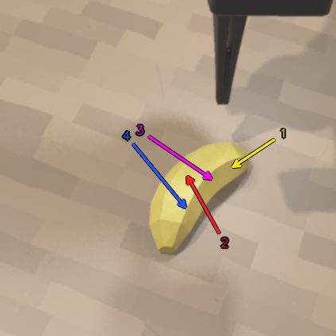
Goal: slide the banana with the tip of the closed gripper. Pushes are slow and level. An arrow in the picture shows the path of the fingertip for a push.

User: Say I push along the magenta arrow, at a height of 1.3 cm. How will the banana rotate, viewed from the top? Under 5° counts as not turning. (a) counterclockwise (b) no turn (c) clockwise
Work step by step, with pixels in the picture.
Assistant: The push goes from [149, 136] to [211, 178].
In the picture, it goes mostly right.
The center of mass is at [195, 186].
The push's line passes above the center of mass.
Pushing right, above the center of mass, turns it clockwise.
Answer: c
